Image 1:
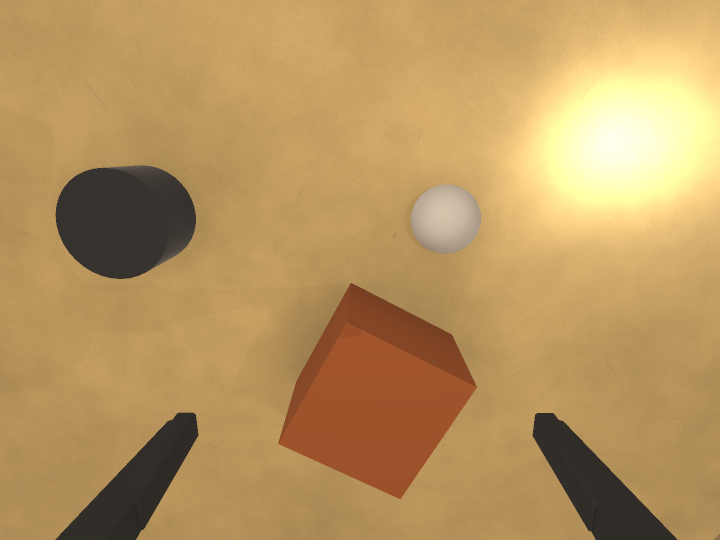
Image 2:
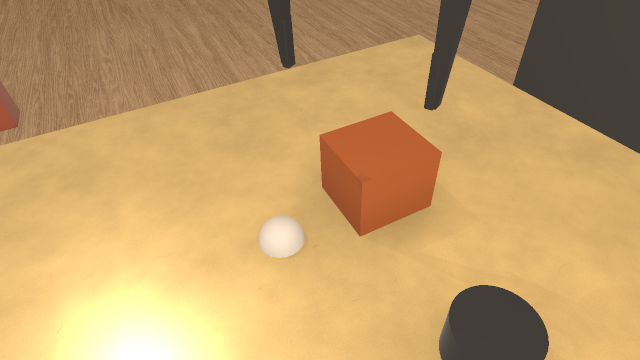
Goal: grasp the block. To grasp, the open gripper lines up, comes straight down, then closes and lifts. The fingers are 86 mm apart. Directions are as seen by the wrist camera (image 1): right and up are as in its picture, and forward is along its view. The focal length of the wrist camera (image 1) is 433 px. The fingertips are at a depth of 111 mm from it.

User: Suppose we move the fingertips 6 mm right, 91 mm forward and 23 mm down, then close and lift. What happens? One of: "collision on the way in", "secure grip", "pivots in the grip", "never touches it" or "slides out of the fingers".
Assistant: secure grip

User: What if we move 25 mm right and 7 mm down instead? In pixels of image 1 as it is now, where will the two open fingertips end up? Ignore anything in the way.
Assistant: (296, 449) and (632, 450)

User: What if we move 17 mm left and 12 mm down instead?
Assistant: (130, 469) and (465, 470)
